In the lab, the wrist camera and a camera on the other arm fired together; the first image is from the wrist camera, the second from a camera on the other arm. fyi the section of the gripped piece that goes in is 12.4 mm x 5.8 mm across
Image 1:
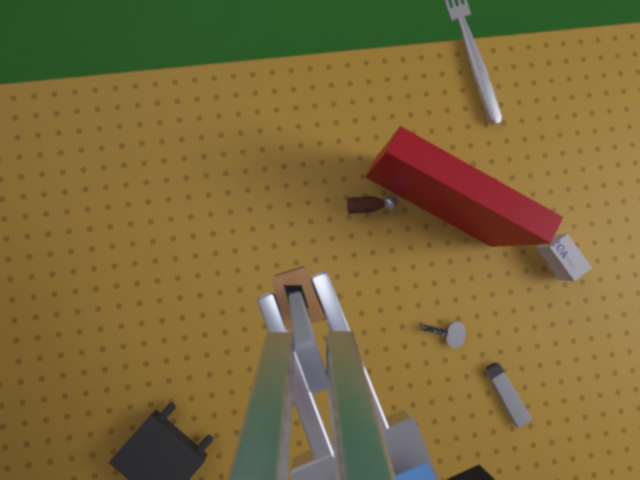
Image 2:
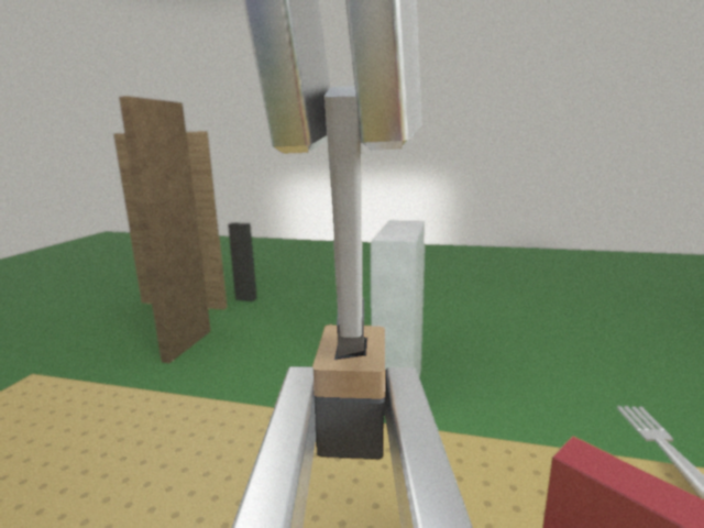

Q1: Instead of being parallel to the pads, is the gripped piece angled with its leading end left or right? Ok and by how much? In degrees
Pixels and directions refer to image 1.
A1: Left, 5°

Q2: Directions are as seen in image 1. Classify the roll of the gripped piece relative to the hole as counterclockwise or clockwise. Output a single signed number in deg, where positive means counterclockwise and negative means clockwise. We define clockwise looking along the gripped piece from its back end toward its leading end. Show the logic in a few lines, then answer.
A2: Across its leading end, its midline runs from (291, 305) to (304, 300)
Matched to the hole, that would run from (291, 305) to (304, 301)
So it's rolled about 2° counterclockwise
=> 2

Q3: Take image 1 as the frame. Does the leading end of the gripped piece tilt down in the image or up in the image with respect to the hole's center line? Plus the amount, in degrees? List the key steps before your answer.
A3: Leading end at (298, 303)
50 mm back along its center line: (310, 358)
If it were straight, that would be at (299, 323)
The difference has a component of 36.1 px down in the image
At about 3.62 px/mm, that's 36.1 / 3.62 = 10.0 mm
Its back end leans asin(10.0 / 50) = 12° that way, so its leading end points up in the image
=> Up, 12°

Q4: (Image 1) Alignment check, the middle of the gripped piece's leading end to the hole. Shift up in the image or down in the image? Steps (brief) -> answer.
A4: Leading end at (298, 303), hole at (296, 298)
Gap along the axis ≈ 2.5 mm
Pushed straight in, it lands at (297, 302)
Its miss has a component of 3.5 px down in the image
Scale that way ≈ 2.43 px/mm
Offset = 3.5 / 2.43 = 1.4 mm
=> Up

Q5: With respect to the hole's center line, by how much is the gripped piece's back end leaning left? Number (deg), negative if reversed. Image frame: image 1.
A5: -3

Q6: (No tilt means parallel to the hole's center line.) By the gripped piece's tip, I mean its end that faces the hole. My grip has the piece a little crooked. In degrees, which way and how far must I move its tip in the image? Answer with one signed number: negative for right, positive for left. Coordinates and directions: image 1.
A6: -3°

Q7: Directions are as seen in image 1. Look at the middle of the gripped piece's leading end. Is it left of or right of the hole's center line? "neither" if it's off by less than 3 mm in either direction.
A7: neither

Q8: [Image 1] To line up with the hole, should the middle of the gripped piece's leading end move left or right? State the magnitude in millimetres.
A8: Left, 0.5 mm
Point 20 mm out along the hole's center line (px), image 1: (297, 304)
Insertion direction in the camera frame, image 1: [-0.07, 0.05, 1.00]
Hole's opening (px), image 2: (352, 345)
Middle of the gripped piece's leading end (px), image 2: (351, 339)
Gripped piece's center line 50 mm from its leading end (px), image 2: (345, 120)
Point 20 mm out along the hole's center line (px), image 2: (351, 266)
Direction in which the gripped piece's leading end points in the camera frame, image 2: [0.02, 0.88, 0.47]
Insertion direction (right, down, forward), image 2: [0.01, 0.96, 0.28]
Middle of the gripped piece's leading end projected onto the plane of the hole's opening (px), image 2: (352, 348)

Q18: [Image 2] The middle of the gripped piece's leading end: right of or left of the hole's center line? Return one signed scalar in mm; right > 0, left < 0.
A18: 0.0
